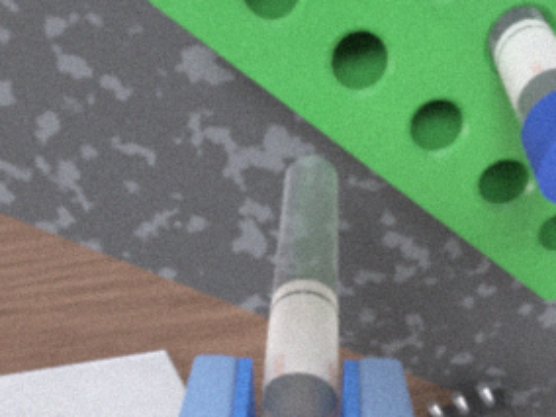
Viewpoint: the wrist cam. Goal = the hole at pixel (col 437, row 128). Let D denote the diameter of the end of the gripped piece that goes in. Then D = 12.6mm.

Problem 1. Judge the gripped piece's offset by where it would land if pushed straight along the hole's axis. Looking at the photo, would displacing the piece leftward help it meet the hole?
No

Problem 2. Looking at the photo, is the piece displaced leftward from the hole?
Yes

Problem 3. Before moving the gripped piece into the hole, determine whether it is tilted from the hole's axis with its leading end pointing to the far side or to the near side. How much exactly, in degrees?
2° to the far side

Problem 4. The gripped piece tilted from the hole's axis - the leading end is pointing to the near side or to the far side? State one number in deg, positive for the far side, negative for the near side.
2
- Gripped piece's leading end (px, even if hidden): (311,178)
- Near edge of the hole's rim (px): (436,102)
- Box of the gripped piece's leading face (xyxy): [288, 156, 334, 199]
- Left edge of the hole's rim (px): (410,133)
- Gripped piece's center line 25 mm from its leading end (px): (308,236)
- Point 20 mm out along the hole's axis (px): (447,170)

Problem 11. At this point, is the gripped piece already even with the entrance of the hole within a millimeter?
No
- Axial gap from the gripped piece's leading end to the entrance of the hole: 15.5 mm
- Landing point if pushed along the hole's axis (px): (311,146)
